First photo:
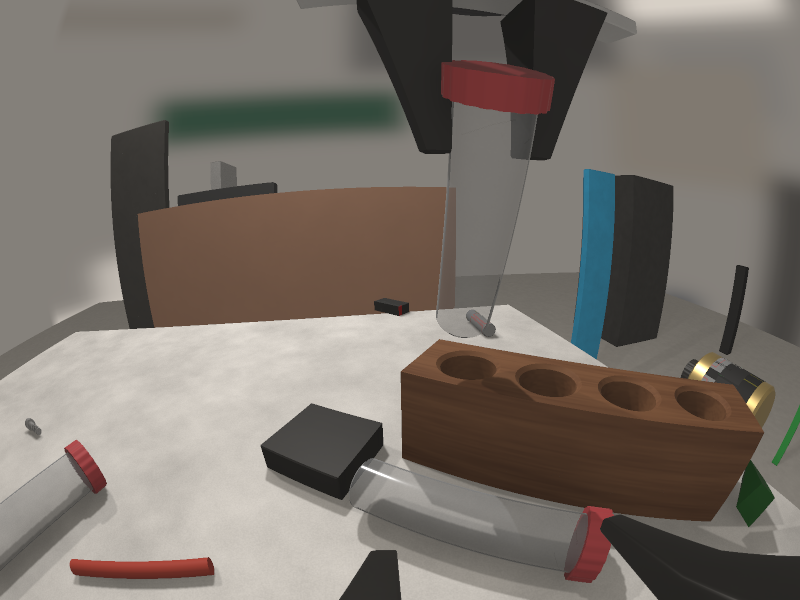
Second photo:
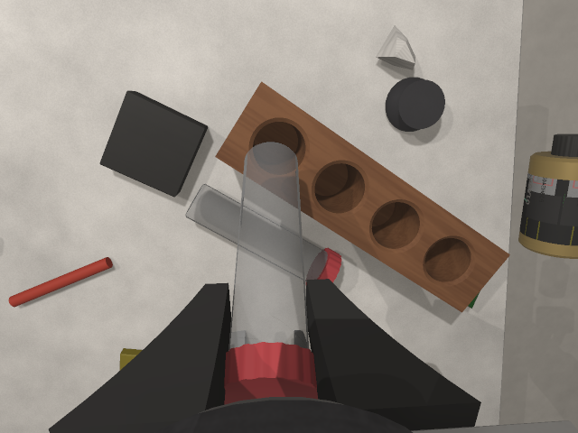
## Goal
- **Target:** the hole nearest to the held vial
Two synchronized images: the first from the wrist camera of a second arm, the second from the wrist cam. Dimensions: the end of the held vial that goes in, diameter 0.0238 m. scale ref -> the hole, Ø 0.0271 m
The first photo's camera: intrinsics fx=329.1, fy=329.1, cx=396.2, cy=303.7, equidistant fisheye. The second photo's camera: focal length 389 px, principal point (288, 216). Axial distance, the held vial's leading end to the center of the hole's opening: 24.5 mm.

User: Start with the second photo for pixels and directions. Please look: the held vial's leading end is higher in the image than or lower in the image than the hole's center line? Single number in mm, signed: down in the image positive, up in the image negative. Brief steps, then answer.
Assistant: Tip at (271, 162), hole at (279, 149)
Gap along the axis ≈ 24.5 mm
Pushed straight in, it lands at (269, 155)
Its miss has a component of 6.4 px down in the image
Scale that way ≈ 1.98 px/mm
Offset = 6.4 / 1.98 = 3.2 mm
=> 3.2

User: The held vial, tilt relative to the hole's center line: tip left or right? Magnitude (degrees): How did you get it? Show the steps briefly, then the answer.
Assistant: Tip at (271, 162)
50 mm back along its center line: (270, 251)
If it were straight, that would be at (275, 183)
The difference has a component of 5.1 px left
At about 2.92 px/mm, that's 5.1 / 2.92 = 1.7 mm
Its rear end leans asin(1.7 / 50) = 2° that way, so its tip points right
=> Right, 2 deg

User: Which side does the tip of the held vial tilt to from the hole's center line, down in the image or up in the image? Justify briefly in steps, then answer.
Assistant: Tip at (271, 162)
50 mm back along its center line: (270, 251)
If it were straight, that would be at (275, 183)
The difference has a component of 73.6 px down in the image
At about 2.8 px/mm, that's 73.6 / 2.8 = 26.3 mm
Its rear end leans asin(26.3 / 50) = 32° that way, so its tip points up in the image
=> Up

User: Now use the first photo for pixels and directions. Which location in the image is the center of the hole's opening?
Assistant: (468, 363)

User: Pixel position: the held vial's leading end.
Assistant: (462, 317)

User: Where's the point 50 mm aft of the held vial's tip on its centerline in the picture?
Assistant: (480, 220)

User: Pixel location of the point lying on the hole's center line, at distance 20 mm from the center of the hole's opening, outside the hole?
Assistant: (471, 324)

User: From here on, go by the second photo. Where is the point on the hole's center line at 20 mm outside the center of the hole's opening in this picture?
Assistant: (281, 153)

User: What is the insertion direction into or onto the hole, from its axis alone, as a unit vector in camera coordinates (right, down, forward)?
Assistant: [-0.07, -0.27, 0.96]

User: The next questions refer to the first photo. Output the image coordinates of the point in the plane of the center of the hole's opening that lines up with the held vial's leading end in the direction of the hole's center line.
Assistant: (460, 367)

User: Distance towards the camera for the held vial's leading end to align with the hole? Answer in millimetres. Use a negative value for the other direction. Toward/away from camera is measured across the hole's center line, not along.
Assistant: -4.4

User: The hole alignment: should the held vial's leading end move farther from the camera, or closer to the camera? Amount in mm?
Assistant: Farther, 4.4 mm
